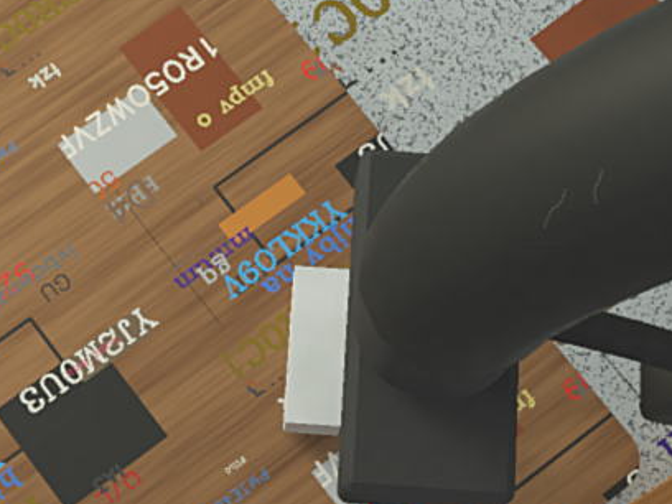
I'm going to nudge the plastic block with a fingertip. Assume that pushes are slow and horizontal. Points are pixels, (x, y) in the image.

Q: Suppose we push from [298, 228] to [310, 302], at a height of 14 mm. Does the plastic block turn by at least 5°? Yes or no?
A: No
